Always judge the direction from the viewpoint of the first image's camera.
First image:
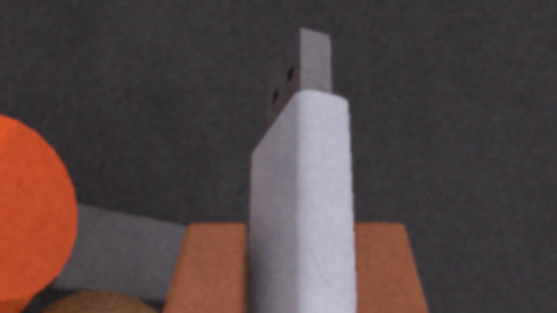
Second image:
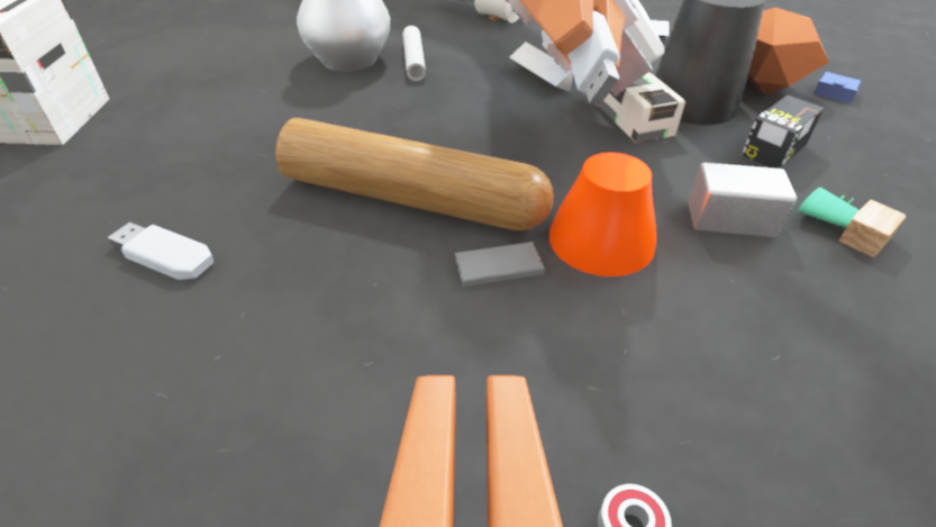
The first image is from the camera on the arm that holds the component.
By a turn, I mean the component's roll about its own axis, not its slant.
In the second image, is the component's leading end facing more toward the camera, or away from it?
Toward
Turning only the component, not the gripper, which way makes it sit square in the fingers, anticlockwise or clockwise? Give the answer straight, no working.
Anticlockwise
